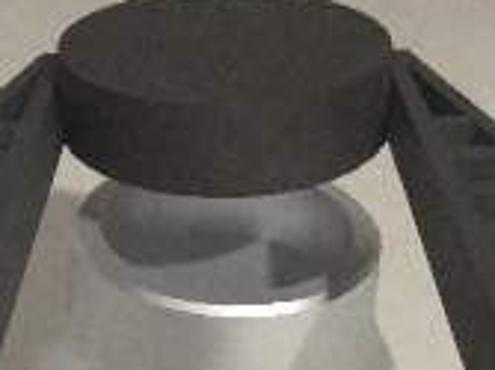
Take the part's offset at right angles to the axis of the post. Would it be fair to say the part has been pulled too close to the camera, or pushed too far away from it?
pushed
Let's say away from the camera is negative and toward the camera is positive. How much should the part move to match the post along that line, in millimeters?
+9.7 mm
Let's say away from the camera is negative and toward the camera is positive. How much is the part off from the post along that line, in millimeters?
-9.7 mm
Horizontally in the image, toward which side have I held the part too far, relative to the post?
The left.
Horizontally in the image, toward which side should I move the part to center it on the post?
The right.
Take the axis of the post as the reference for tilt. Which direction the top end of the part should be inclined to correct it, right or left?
It should be inclined to the right.
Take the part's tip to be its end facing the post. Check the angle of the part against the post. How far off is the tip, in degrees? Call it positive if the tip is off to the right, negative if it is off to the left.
+3.6°
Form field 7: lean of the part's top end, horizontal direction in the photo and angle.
Left, 3.6°
